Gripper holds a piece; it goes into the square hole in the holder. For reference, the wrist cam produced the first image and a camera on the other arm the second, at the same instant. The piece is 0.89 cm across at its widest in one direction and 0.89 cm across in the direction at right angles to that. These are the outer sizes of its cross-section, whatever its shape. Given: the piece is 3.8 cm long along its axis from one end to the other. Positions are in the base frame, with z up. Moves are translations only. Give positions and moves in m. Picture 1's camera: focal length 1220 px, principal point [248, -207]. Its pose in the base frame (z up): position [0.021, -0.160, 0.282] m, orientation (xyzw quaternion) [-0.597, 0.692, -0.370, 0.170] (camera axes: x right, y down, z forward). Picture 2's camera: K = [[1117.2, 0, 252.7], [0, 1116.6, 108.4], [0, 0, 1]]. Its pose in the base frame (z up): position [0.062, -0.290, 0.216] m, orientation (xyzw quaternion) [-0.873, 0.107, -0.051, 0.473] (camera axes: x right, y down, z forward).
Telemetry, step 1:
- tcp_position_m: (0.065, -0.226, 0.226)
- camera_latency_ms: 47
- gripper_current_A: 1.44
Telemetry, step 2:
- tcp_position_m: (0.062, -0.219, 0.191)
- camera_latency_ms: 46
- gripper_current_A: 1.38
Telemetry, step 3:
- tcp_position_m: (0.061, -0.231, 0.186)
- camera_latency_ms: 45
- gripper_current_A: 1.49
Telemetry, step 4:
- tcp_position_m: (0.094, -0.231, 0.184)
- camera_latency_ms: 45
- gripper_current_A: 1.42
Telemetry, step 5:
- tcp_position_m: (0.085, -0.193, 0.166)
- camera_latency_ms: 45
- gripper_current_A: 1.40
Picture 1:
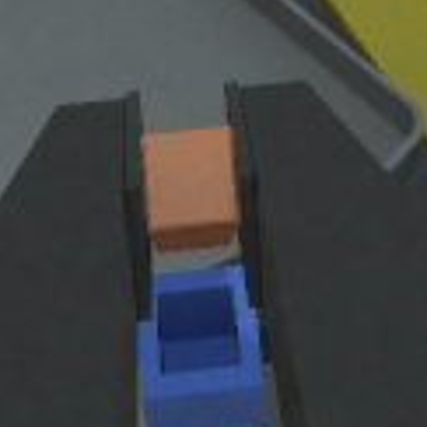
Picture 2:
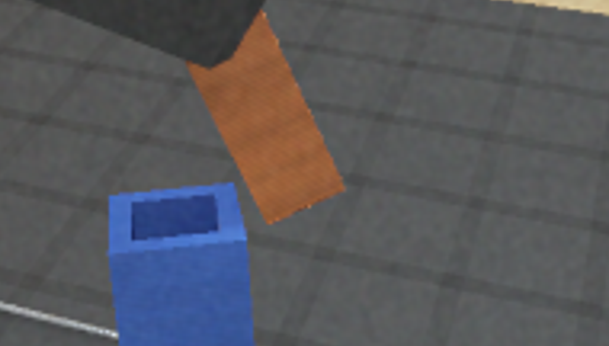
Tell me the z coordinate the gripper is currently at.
0.166
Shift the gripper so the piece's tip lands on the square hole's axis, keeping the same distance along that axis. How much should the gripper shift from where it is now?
(-0.013, 0.002, 0.000)
